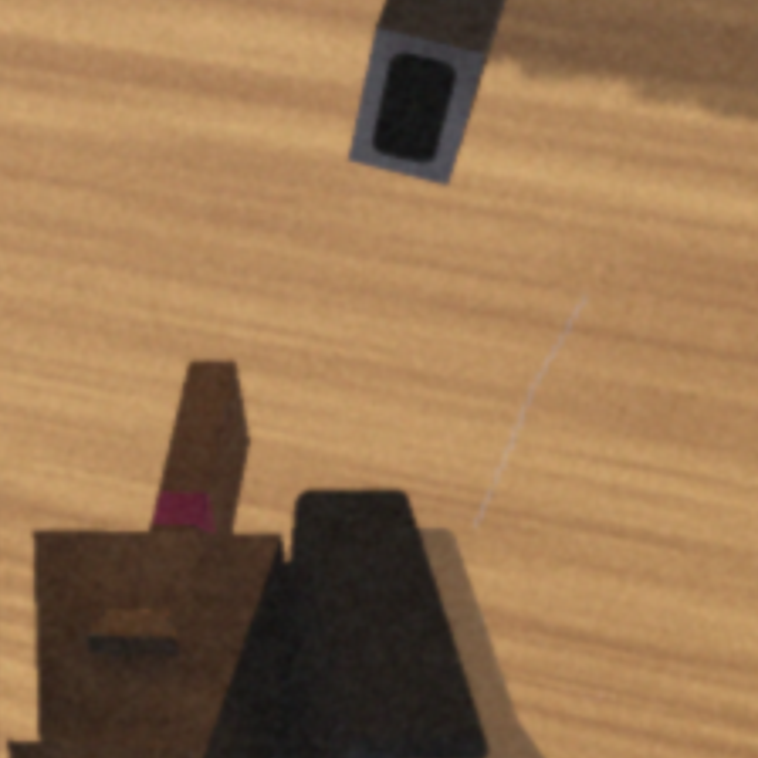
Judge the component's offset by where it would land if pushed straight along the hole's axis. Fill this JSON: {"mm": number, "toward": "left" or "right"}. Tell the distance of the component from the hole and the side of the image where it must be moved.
{"mm": 5.5, "toward": "right"}

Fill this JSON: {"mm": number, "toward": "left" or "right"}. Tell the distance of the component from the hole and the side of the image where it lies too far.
{"mm": 5.5, "toward": "left"}

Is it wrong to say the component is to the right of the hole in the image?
Yes

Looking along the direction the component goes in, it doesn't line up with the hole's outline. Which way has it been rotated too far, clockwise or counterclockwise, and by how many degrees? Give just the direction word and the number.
counterclockwise 15

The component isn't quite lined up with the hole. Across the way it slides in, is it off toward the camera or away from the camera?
away

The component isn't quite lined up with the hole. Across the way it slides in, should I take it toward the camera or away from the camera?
toward

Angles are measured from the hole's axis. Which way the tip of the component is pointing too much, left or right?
It points too much to the left.

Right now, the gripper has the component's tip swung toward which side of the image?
Left

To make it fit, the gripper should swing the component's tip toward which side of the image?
Right

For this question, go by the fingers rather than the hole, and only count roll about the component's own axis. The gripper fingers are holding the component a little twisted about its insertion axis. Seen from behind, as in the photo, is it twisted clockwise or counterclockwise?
Counterclockwise

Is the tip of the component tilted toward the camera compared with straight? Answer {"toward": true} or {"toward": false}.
{"toward": false}

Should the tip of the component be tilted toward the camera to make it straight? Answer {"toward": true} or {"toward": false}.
{"toward": true}
